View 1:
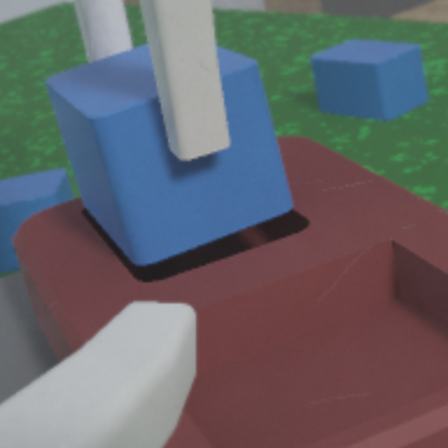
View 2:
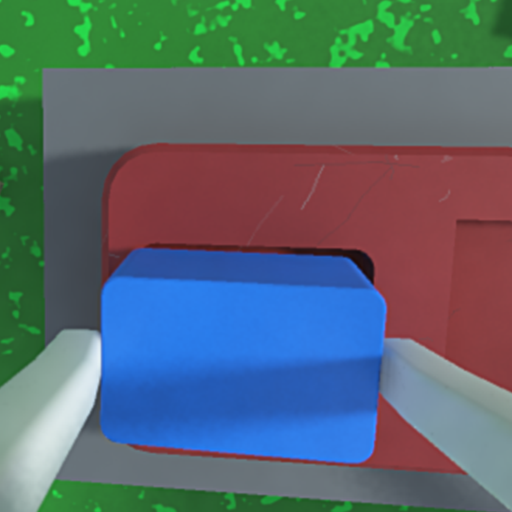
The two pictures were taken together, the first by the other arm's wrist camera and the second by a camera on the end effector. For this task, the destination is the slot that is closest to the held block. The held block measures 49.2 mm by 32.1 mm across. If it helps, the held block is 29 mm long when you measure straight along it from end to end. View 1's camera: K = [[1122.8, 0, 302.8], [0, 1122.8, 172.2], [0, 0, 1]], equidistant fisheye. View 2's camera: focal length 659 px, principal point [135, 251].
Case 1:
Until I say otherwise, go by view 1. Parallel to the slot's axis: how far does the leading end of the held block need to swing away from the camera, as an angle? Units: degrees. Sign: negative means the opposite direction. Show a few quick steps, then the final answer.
Leading end at [180, 205]
20 mm back along its center line: [154, 112]
If it were straight, that would be at [158, 111]
The difference has a component of 0.4 px farther from the camera
At about 1.32 px/mm, that's 0.4 / 1.32 = 0.3 mm
Its rear end leans asin(0.3 / 20) = 1° that way, so its leading end points closer to the camera
Final answer: 1
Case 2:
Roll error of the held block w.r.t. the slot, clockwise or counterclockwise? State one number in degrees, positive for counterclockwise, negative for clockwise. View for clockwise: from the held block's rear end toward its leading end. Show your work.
Across its leading end, its midline runs from [106, 233] to [253, 179]
Matched to the slot, that would run from [106, 233] to [252, 178]
So it's rolled about 0°
Final answer: 0
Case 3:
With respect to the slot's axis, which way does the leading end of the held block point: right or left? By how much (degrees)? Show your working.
Leading end at [180, 205]
20 mm back along its center line: [154, 112]
If it were straight, that would be at [158, 111]
The difference has a component of 4.6 px left
At about 5.11 px/mm, that's 4.6 / 5.11 = 0.9 mm
Its rear end leans asin(0.9 / 20) = 3° that way, so its leading end points right
Final answer: right, 3°
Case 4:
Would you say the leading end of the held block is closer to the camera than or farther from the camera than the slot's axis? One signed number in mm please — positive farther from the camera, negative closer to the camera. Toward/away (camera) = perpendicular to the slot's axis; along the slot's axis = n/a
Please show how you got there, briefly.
View 1: leading end at [180, 205], slot at [187, 216]
View 2: leading end at [236, 323], slot at [250, 322]
Let g be the gap along the axis, d the offset away from view 1's camera, and s the offset to the right in view 1
s ≈ -0.7 mm
In view 1 it looks 2.3 mm out along the axis: 0.94 g + 0.35 d = 2.3
In view 2 it looks -3.1 mm across the axis (right is positive): -0.9 d + 0.44 s = -3.1
Solving: g = 1.3 mm, d = 3.1 mm
Final answer: 3.1
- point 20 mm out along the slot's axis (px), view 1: [164, 121]
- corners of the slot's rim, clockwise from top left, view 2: [136, 242], [376, 249], [365, 403], [134, 390]
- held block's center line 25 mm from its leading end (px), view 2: [236, 363]
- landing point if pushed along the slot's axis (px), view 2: [236, 321]
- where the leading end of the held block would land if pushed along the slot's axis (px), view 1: [182, 211]
